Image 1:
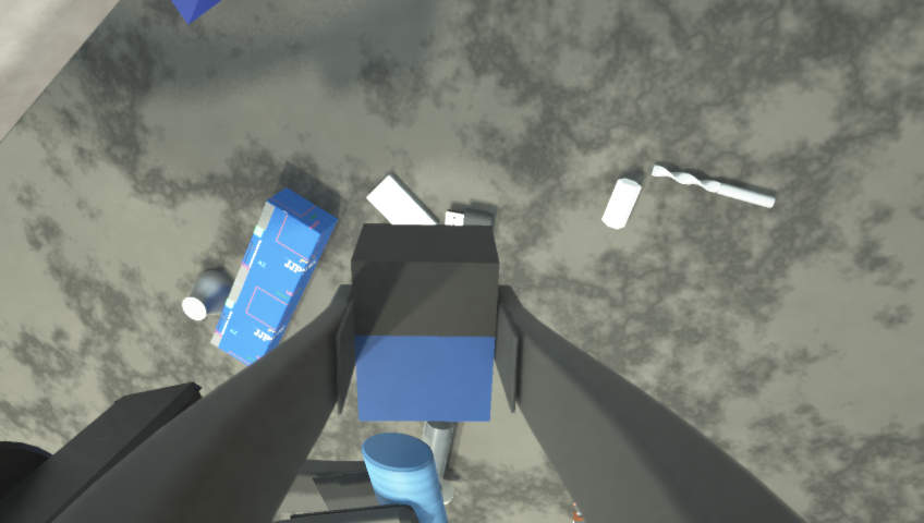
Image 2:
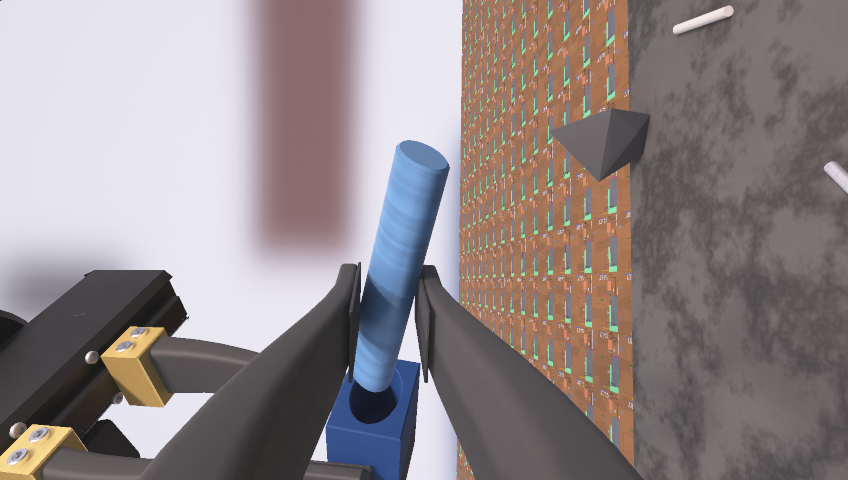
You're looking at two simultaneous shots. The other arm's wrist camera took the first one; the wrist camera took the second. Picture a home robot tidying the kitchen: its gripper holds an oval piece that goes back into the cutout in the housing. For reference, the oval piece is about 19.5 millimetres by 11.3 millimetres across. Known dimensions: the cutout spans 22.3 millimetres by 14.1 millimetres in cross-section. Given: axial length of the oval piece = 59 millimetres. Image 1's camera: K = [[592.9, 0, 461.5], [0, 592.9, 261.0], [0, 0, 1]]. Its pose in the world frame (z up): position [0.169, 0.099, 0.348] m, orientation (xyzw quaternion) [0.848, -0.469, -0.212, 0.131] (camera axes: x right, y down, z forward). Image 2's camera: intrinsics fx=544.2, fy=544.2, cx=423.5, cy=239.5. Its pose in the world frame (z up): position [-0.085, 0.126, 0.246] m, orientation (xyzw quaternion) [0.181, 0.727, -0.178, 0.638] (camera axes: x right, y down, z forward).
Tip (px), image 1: (396, 449)
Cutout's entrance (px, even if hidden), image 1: (425, 393)
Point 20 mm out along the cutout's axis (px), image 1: (425, 458)
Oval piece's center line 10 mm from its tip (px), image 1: (403, 475)
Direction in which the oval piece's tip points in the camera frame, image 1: [-0.12, -0.83, -0.55]
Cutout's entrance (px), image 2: (376, 391)
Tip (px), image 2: (369, 367)
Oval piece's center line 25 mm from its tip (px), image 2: (389, 287)
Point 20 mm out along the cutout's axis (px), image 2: (377, 340)
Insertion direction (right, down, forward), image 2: [-0.06, 0.84, 0.54]
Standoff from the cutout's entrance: 17.1 mm
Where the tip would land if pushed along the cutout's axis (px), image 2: (369, 411)
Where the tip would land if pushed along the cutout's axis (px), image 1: (395, 393)

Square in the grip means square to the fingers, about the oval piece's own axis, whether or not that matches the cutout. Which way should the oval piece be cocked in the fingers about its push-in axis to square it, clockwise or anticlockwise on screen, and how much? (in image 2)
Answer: clockwise, 11°

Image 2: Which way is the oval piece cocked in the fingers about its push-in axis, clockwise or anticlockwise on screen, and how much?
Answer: anticlockwise, 11°

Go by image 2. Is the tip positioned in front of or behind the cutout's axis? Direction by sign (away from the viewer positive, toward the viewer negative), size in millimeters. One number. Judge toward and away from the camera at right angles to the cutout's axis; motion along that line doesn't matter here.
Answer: -7.0

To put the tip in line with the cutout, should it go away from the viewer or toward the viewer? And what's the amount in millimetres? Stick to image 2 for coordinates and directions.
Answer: 7.0 mm away

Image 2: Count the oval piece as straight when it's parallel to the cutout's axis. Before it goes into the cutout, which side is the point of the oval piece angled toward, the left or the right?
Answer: It's angled toward the left.

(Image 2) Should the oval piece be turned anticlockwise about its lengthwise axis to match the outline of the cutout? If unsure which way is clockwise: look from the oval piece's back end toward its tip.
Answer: No

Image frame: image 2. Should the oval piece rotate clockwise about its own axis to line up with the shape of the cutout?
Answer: Yes

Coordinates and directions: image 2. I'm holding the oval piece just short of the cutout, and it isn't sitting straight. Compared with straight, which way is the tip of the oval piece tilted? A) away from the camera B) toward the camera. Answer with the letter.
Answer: B

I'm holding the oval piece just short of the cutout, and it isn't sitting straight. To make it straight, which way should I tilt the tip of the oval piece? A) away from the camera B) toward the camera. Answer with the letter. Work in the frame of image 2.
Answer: A

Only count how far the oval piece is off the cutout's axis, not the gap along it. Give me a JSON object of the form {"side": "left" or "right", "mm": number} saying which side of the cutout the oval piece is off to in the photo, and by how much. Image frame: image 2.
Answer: {"side": "left", "mm": 1.9}

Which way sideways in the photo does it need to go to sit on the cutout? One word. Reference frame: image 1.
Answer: right

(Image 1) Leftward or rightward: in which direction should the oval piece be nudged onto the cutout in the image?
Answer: Rightward
